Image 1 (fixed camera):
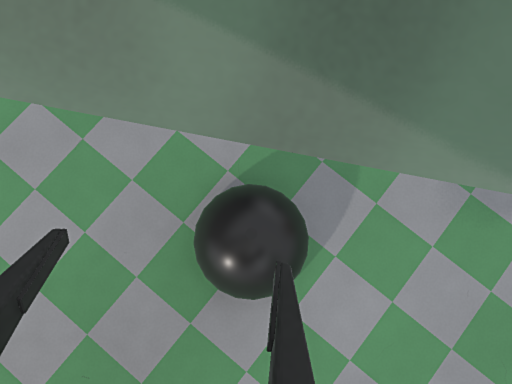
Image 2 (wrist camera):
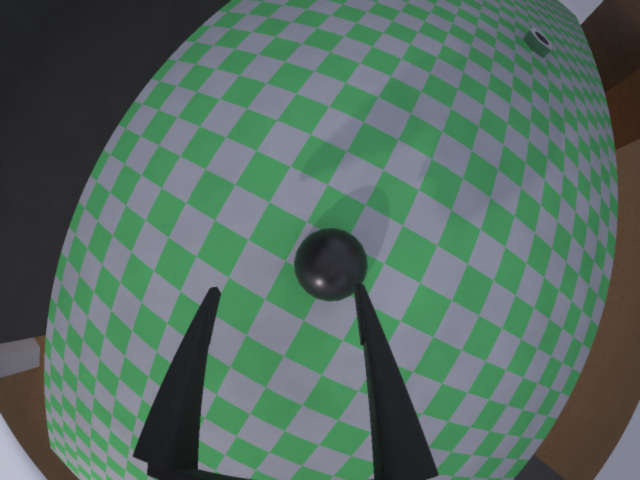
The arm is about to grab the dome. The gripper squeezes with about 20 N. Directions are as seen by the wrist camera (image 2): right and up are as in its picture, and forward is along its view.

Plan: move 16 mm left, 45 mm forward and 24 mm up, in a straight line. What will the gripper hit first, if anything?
The dome

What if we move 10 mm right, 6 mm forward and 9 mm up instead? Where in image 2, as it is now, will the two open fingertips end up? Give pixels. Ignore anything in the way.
(241, 271) and (372, 266)

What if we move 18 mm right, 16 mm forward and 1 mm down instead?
(259, 287) and (381, 282)

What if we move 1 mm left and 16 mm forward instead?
(228, 284) and (348, 281)

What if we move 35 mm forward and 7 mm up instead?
(240, 268) and (346, 264)
